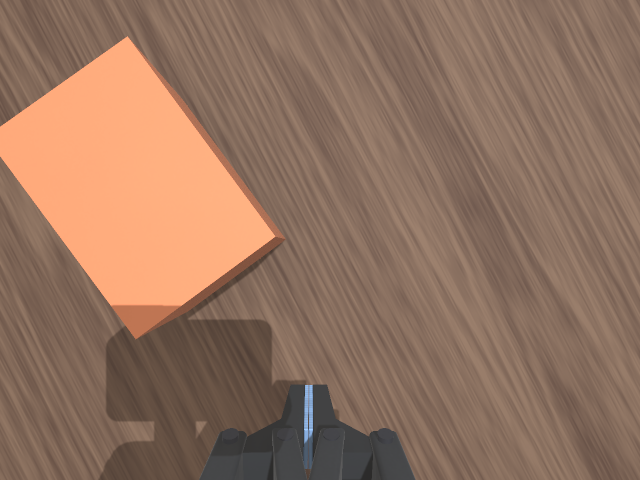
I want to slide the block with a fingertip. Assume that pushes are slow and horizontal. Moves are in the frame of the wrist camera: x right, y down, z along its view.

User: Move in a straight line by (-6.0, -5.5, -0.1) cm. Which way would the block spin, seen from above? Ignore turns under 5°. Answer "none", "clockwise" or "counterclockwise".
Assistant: clockwise

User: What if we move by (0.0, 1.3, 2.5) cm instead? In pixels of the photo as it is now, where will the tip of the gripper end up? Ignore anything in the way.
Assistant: (310, 408)
